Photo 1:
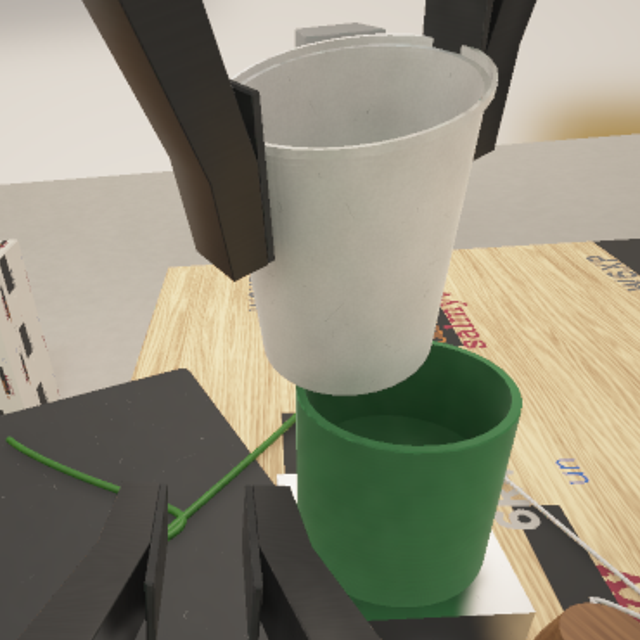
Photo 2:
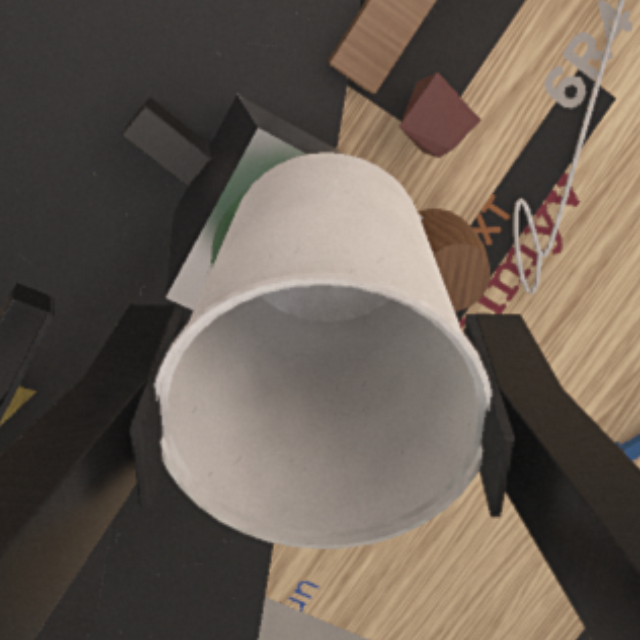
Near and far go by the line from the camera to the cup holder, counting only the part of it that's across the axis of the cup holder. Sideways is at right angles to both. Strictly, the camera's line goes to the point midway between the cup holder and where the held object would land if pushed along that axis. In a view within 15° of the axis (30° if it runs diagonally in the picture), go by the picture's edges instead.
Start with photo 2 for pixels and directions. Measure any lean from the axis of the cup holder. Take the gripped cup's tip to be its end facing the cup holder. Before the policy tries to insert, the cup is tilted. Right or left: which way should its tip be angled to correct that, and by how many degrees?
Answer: Left, 14 degrees
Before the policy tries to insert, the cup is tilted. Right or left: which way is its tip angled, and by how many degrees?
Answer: Right, 14 degrees
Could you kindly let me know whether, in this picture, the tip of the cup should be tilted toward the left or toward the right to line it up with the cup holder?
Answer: The tip should be tilted toward the left.
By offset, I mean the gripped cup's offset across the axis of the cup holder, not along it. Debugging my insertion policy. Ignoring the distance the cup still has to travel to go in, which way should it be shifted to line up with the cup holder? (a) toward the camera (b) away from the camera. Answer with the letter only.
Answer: b
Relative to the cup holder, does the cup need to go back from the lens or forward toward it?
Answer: Back from the lens, 24 mm.
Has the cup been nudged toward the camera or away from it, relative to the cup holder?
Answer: Toward it
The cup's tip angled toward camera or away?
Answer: toward
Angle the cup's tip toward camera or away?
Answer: away
